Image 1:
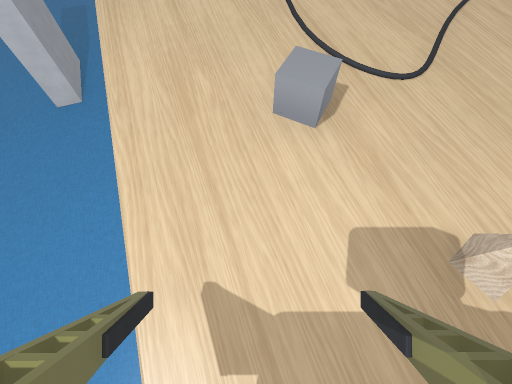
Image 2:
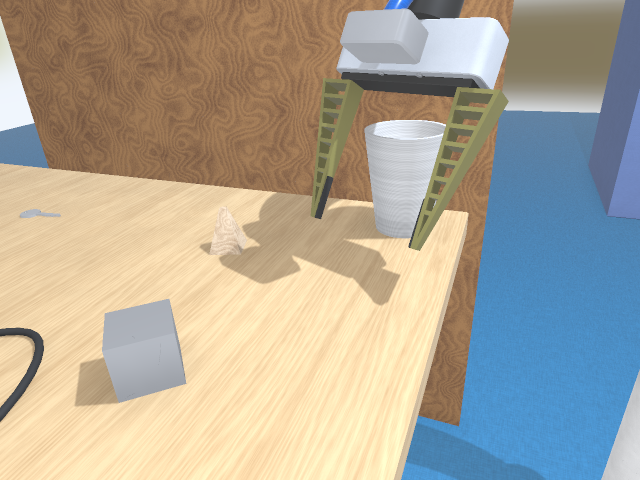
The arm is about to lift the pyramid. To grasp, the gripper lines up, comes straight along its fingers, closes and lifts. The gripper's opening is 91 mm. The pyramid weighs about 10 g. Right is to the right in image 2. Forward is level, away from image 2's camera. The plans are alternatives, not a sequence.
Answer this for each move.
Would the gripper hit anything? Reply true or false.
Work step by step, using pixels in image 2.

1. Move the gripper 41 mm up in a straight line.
Path of the gripper's tip: (360, 232) to (360, 183)
Height above the table: 47 mm to 89 mm
Nothing is in the way.
Answer: false

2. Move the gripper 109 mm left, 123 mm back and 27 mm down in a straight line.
Path of the gripper's tip: (360, 232) to (194, 369)
Height above the table: 47 mm to 21 mm
After 145 mm, a finger hits the solid steel cube at (172, 316).
Answer: true
